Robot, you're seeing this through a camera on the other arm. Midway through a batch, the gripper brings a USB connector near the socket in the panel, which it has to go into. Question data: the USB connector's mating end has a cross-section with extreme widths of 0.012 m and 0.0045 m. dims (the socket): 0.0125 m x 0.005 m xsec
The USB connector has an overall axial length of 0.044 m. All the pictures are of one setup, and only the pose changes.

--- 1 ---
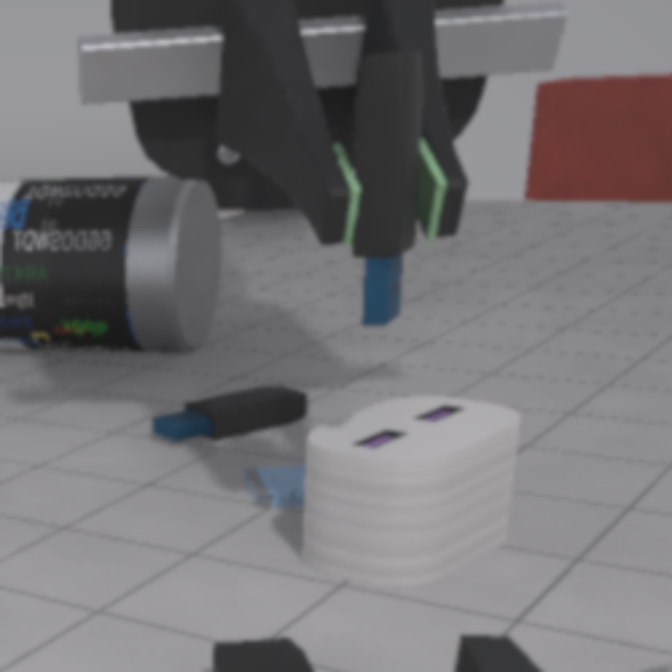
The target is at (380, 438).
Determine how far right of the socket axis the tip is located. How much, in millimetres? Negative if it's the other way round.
-1.2
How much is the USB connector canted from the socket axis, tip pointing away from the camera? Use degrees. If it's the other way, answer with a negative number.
-2

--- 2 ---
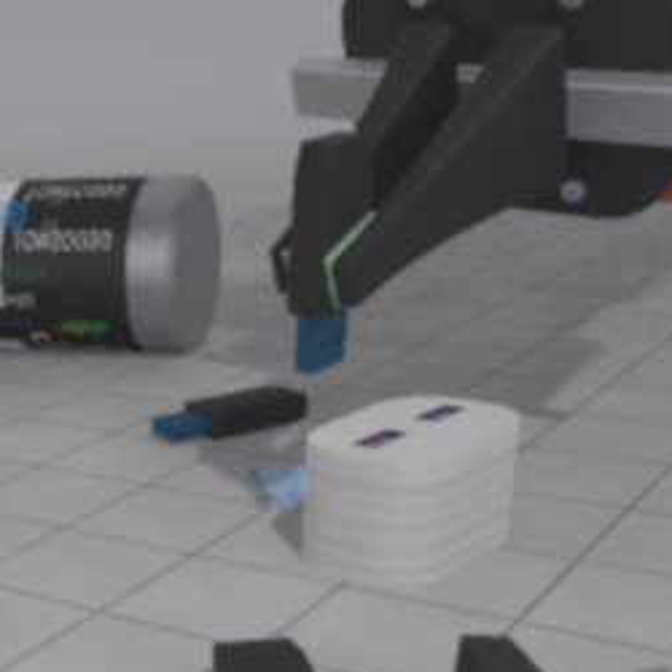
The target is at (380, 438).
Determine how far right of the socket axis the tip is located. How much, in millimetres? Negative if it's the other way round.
-12.8
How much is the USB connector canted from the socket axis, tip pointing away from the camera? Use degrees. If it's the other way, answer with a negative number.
+5

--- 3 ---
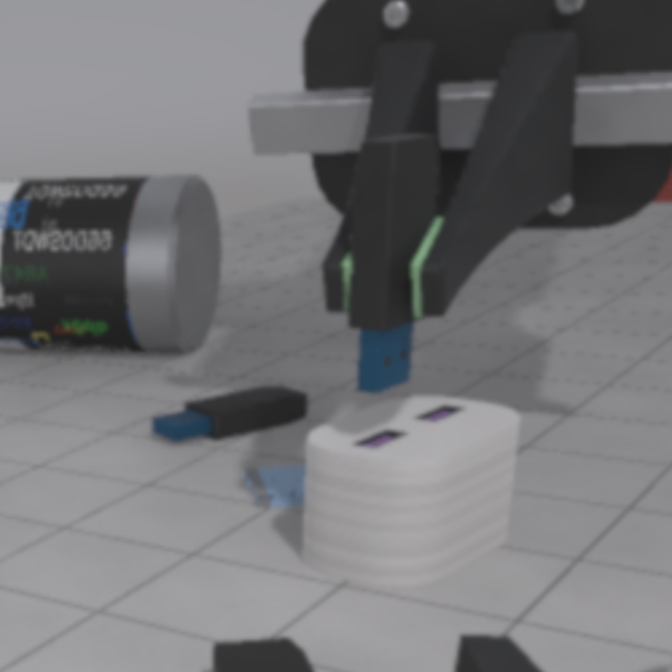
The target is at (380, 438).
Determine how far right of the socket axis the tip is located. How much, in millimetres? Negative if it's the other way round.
0.0
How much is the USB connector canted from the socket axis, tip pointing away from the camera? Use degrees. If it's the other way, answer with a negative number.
0

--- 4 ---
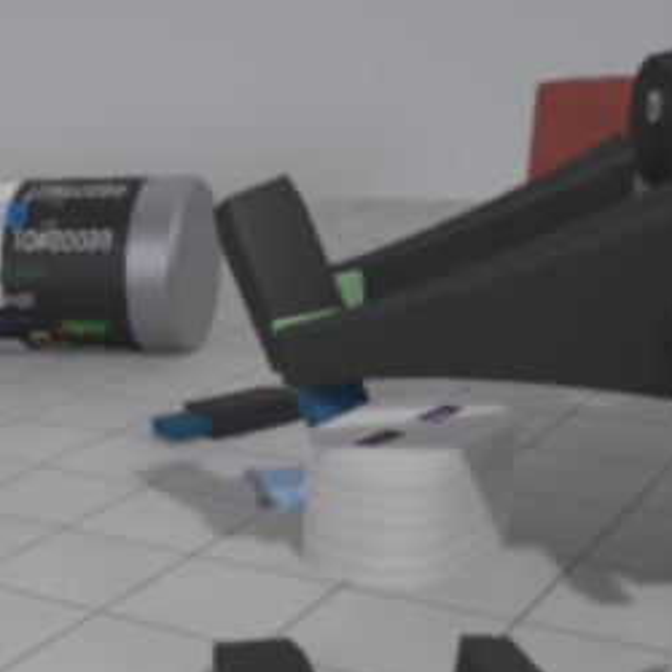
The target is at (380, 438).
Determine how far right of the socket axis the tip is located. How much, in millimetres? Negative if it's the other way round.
-7.8
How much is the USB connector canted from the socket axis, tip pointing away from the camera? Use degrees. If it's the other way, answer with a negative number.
-15

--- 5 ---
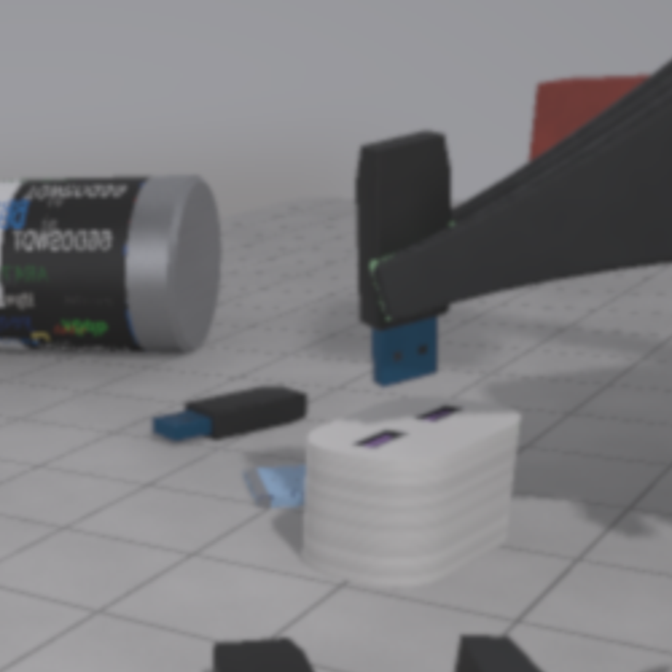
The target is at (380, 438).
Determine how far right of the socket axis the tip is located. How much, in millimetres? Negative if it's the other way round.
+3.9
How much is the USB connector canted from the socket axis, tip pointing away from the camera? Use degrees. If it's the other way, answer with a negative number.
+7

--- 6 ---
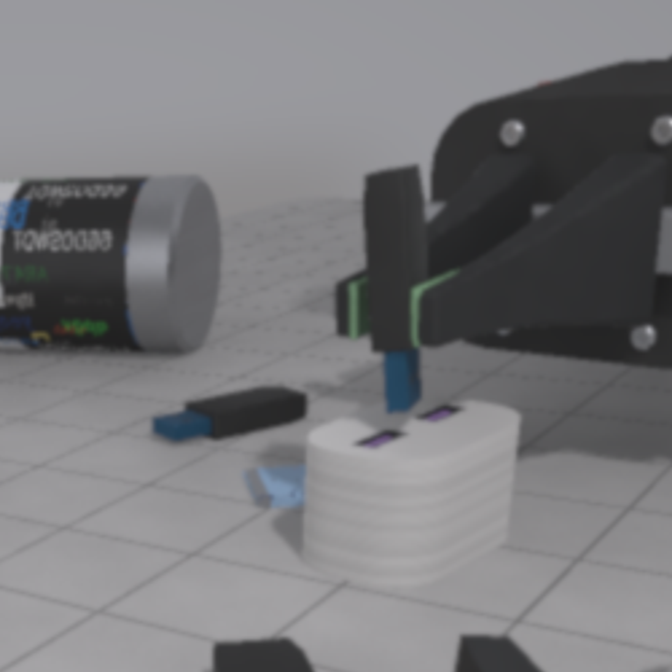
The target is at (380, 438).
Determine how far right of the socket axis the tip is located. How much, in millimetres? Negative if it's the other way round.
+4.2
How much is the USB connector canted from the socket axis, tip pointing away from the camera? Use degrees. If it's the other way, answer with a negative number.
-3

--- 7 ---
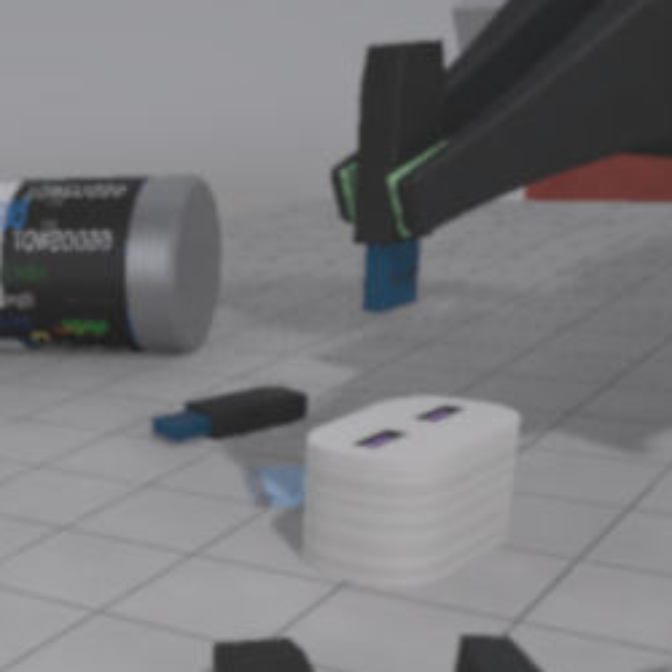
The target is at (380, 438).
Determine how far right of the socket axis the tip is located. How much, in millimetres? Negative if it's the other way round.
+0.1
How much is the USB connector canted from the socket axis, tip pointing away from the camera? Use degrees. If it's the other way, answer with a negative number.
0

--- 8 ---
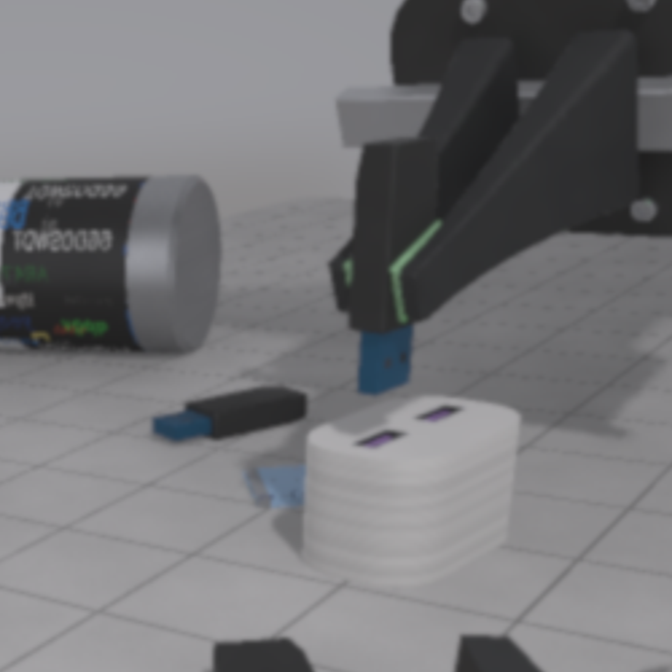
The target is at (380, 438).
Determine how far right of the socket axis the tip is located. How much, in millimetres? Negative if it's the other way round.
0.0
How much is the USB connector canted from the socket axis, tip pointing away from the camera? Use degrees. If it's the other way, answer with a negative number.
0
